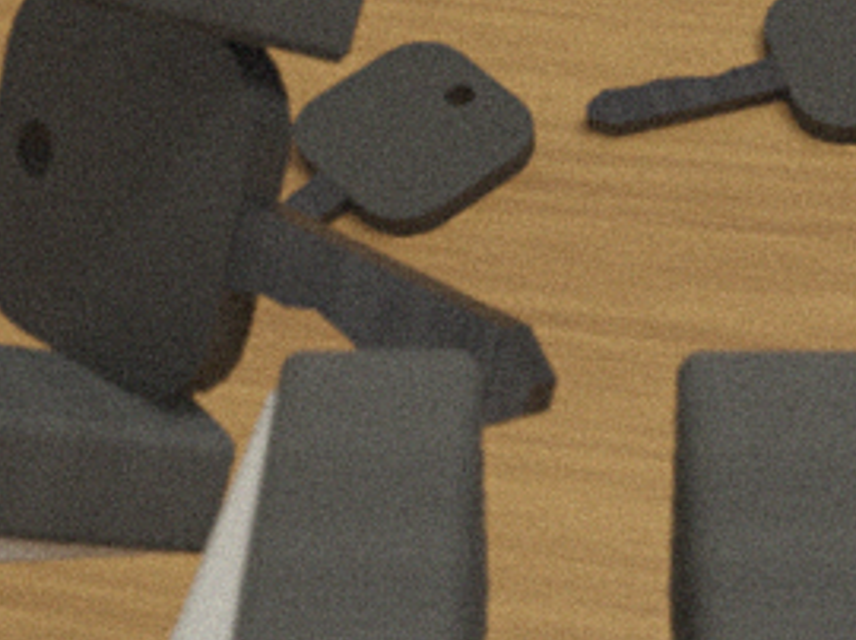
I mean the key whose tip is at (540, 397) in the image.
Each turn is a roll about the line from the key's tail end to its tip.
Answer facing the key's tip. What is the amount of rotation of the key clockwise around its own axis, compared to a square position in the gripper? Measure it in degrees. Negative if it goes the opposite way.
-4
